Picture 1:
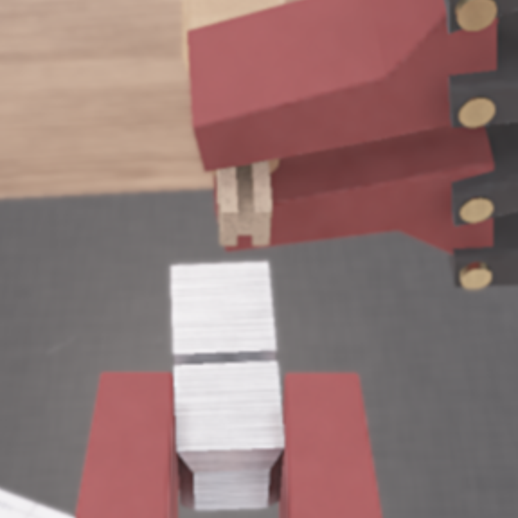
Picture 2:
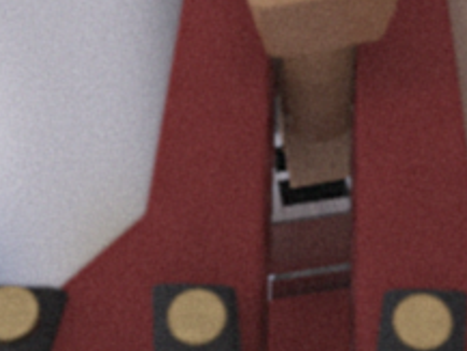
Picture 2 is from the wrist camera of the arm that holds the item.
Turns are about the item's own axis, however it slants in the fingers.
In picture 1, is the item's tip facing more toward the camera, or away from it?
toward
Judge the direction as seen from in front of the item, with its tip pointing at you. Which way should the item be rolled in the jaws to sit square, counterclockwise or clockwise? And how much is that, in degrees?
counterclockwise, 12.2°
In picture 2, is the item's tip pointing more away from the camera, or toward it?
away
